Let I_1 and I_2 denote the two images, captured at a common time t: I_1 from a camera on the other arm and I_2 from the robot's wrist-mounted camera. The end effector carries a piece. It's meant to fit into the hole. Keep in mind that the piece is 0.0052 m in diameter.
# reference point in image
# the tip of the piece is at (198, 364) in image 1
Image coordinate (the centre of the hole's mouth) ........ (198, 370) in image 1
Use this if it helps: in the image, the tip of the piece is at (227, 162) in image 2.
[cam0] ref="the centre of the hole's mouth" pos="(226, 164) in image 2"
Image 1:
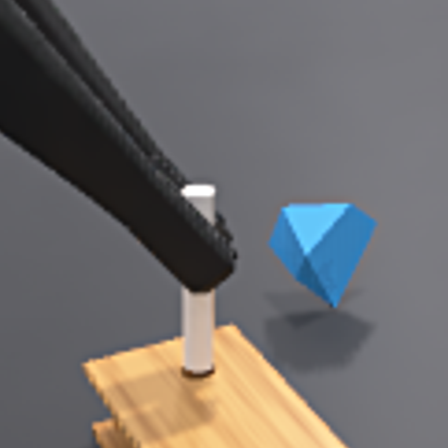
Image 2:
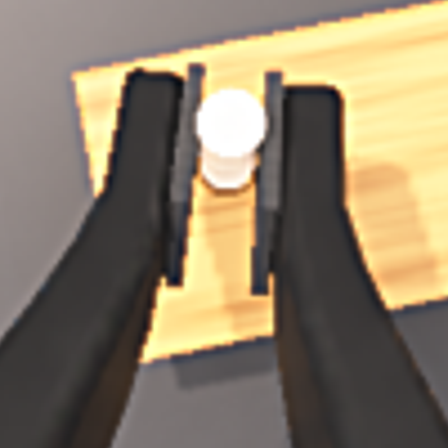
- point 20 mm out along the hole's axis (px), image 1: (187, 265)
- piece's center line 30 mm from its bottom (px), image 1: (198, 201)
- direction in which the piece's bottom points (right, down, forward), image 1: [0.03, 0.84, 0.55]
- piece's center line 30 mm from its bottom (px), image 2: (230, 125)
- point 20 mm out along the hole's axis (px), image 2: (226, 161)
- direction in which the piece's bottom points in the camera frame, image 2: [-0.06, 0.20, 0.98]
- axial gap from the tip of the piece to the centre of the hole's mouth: 1 mm
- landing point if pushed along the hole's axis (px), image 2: (227, 162)
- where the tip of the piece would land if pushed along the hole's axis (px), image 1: (199, 370)
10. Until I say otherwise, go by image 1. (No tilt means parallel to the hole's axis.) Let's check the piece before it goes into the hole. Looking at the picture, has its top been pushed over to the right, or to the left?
Right
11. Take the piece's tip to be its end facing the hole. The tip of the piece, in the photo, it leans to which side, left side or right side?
left
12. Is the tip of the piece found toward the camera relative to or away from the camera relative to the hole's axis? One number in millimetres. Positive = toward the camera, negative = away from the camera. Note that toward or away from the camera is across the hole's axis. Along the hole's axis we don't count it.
0
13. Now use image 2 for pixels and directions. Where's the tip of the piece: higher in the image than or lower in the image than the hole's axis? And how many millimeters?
0 mm
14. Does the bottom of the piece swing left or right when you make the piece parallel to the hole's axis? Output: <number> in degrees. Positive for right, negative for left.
0
